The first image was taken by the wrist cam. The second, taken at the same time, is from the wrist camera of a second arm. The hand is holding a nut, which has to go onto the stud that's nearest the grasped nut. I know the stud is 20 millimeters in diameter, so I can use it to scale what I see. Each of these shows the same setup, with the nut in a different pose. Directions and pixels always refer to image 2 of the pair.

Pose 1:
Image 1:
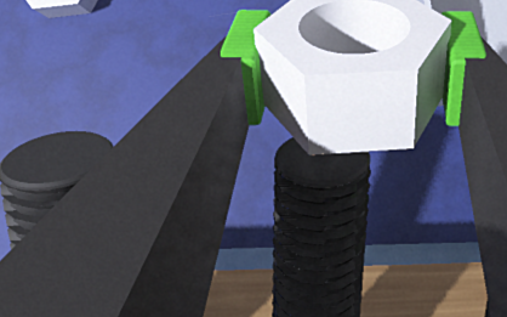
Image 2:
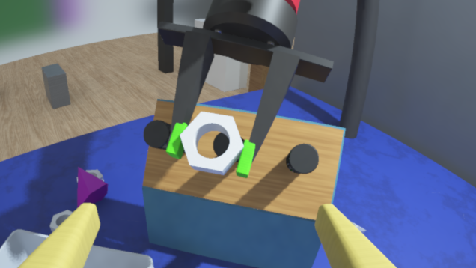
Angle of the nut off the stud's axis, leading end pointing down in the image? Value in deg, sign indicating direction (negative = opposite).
9
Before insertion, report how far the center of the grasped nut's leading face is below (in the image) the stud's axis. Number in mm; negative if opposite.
2.0
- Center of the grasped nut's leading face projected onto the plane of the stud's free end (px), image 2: [217, 148]

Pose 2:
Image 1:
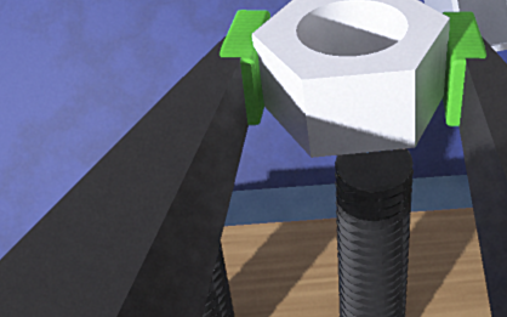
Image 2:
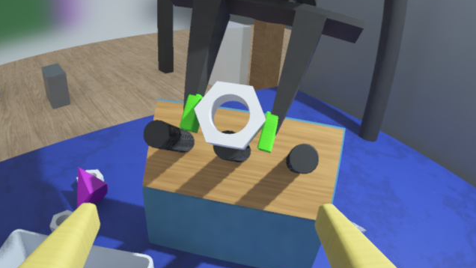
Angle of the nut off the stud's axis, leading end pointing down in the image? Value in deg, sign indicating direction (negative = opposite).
0
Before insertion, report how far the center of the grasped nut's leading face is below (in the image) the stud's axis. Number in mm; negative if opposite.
-12.4
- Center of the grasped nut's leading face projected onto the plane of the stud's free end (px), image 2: [238, 125]

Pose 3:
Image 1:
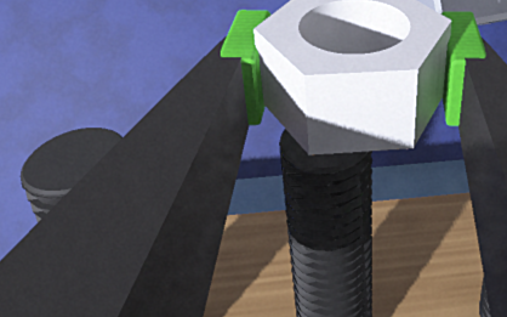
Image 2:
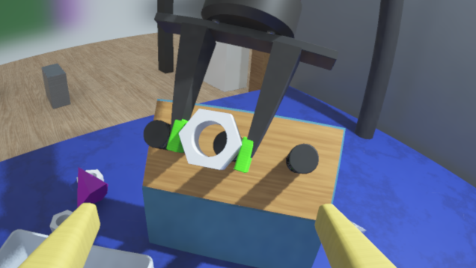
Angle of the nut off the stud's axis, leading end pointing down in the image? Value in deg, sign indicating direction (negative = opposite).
0
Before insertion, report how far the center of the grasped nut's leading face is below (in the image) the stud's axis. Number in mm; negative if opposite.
-1.9
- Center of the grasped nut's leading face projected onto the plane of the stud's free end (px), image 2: [218, 142]

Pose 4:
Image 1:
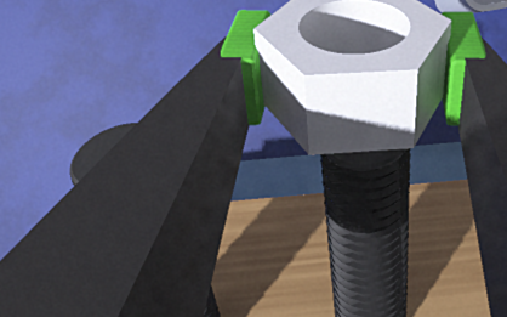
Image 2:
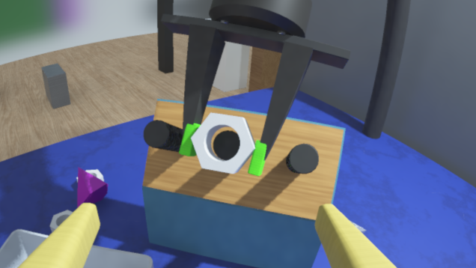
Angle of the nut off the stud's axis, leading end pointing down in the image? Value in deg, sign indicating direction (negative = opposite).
-3
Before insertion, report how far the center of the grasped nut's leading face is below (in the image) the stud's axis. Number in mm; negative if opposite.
-0.2
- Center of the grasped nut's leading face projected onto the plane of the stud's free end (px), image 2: [230, 144]
